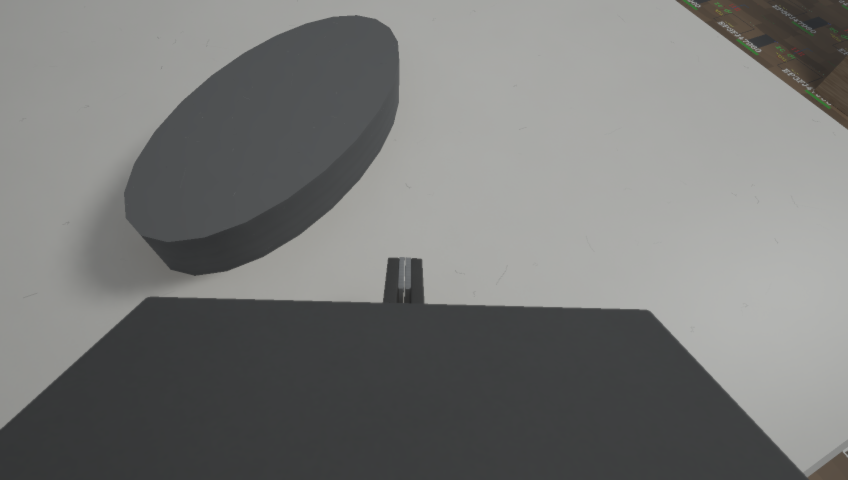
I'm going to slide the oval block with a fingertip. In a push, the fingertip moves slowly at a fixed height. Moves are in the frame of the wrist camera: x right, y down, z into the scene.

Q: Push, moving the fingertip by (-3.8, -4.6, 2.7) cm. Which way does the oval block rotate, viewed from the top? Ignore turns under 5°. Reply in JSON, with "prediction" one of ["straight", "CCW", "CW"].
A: {"prediction": "straight"}

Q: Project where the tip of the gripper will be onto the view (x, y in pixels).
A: (306, 154)

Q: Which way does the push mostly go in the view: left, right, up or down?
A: up
